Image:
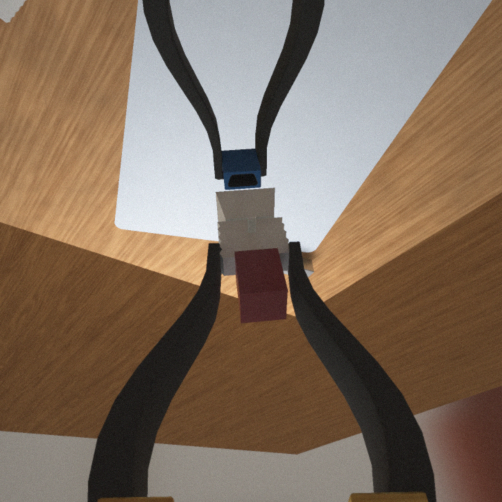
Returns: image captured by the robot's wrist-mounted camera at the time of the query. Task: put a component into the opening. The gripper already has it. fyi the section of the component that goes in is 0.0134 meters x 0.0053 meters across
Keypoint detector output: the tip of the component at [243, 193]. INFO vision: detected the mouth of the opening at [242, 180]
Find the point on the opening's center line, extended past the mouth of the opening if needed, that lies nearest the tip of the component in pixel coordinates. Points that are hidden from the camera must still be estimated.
[244, 187]

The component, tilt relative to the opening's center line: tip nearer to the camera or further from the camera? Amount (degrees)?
0.0°

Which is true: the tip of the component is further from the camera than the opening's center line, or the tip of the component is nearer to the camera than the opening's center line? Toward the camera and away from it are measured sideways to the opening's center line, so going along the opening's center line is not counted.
Further

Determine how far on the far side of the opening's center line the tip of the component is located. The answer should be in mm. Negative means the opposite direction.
4

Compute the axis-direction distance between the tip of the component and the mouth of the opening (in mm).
6 mm

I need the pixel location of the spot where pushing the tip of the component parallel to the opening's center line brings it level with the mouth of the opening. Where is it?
[242, 186]

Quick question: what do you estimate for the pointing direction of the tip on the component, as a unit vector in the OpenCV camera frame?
[-0.11, -0.64, 0.76]

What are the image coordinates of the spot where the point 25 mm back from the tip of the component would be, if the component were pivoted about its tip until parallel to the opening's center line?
[249, 223]

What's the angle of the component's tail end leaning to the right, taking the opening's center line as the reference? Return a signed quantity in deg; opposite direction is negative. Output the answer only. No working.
0.0

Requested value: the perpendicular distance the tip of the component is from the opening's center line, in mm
4 mm
